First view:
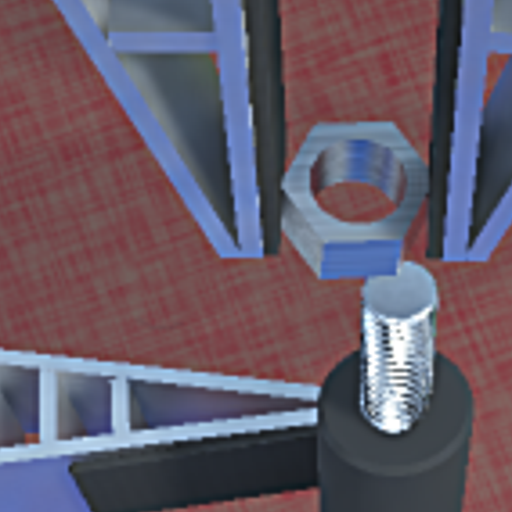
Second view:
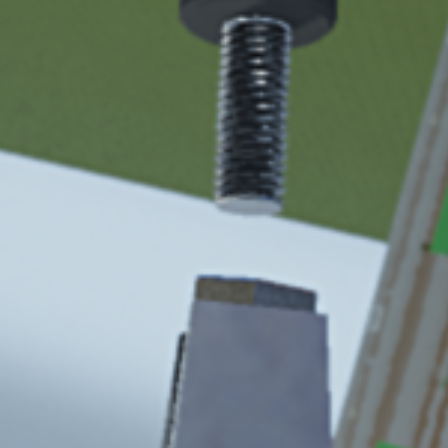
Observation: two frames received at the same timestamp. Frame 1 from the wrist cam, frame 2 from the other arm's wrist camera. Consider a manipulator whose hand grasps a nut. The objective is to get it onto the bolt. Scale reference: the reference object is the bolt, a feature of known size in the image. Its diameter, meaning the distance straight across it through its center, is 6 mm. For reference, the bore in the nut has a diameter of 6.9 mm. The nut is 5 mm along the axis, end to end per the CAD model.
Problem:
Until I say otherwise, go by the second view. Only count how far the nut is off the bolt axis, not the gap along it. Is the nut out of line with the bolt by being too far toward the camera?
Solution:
Yes

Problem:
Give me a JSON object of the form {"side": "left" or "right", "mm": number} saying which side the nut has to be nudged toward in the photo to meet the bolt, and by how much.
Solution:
{"side": "left", "mm": 1.1}

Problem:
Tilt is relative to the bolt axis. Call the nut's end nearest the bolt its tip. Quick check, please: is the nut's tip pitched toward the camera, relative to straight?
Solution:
Yes

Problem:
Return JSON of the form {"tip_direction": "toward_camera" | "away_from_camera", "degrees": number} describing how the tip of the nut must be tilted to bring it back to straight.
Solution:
{"tip_direction": "away_from_camera", "degrees": 4}

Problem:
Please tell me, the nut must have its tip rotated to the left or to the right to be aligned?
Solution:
To the left.

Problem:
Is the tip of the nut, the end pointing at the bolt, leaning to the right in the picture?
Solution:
Yes

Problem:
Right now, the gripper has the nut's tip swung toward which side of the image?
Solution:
Right
